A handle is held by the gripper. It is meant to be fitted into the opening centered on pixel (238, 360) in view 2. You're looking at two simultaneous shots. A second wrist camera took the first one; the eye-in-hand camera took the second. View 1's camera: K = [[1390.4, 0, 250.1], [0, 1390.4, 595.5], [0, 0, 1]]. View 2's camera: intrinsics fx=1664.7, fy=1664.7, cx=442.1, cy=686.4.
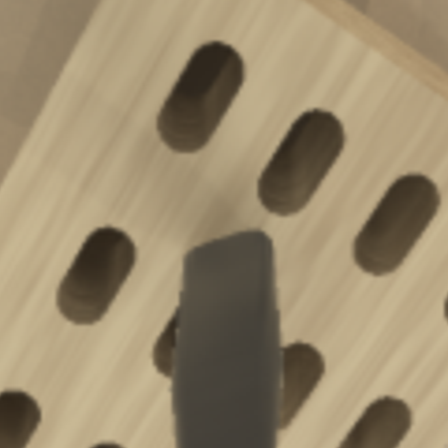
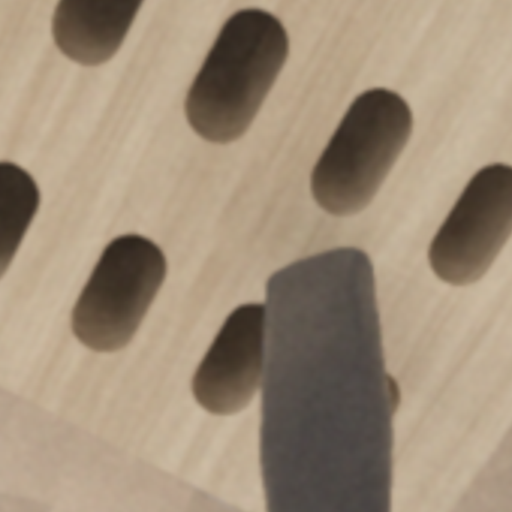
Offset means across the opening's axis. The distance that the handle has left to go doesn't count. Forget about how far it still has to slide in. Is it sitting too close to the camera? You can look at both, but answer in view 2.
Yes
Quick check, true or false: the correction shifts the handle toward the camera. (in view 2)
False
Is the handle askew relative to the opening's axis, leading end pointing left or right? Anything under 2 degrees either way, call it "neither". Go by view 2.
neither
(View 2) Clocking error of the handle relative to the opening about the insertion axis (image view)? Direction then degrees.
CW 41 deg
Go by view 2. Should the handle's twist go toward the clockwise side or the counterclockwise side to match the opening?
counterclockwise
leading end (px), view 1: (228, 246)
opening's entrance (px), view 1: (300, 163)
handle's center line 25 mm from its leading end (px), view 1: (227, 311)
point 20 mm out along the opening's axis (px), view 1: (308, 206)
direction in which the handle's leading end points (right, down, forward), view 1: [-0.01, -0.51, 0.86]
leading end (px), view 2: (318, 266)
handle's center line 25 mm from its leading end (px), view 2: (322, 354)
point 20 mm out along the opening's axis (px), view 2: (233, 436)
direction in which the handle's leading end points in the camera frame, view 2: [-0.08, -0.54, 0.84]
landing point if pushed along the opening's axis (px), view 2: (318, 266)
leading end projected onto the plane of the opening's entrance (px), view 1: (228, 246)
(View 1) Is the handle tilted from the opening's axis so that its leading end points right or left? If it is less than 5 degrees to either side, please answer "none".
none
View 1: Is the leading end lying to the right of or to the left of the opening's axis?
left
